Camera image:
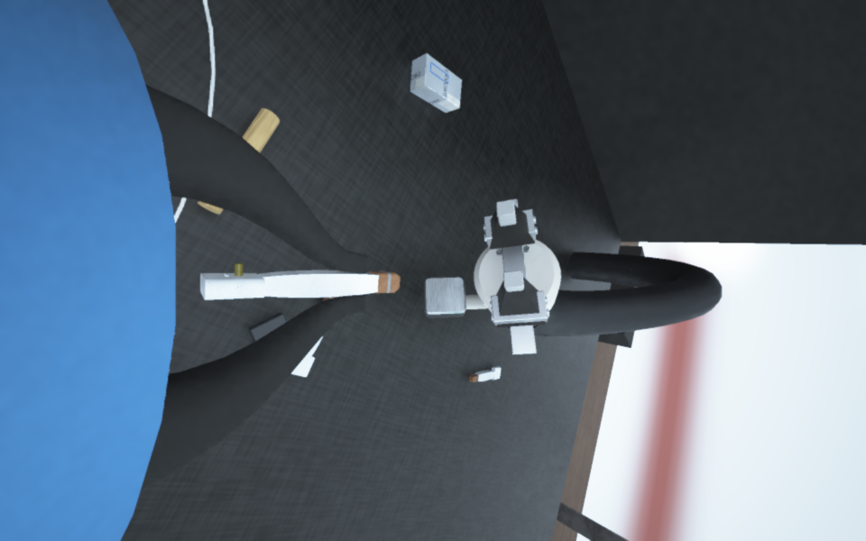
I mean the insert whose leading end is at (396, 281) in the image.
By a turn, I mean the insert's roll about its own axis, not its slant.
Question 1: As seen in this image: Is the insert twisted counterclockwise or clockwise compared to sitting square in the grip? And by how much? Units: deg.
clockwise, 7°

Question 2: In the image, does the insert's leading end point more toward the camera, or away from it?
away

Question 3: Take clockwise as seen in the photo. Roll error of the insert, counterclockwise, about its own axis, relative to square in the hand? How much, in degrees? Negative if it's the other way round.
-7
